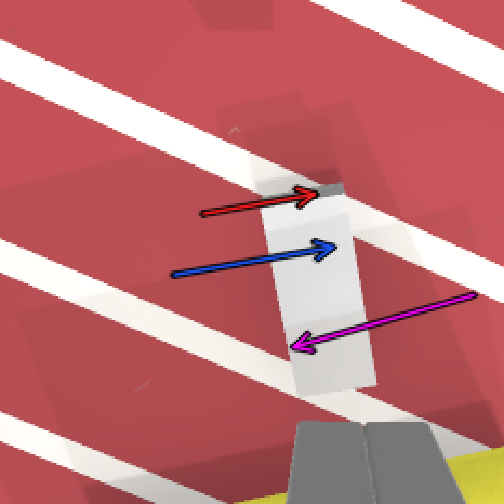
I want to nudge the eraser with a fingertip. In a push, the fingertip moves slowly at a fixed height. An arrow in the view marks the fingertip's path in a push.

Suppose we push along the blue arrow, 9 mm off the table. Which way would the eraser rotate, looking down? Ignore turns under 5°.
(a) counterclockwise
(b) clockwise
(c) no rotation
b
